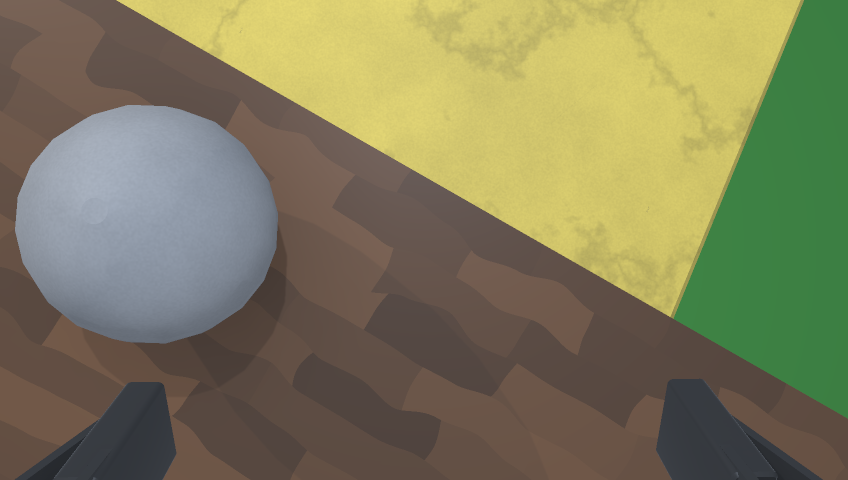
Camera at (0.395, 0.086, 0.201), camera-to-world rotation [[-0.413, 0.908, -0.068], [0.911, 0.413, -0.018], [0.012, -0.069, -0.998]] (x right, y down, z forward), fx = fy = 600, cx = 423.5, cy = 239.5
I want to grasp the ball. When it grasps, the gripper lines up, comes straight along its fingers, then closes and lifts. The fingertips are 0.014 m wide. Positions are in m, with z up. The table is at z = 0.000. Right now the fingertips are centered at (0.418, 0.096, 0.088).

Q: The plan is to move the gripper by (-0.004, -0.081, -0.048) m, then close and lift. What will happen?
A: It's held firmly, and lifts cleanly.

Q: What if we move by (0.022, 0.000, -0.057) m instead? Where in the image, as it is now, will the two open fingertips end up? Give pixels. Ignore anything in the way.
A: (220, 445) and (546, 443)
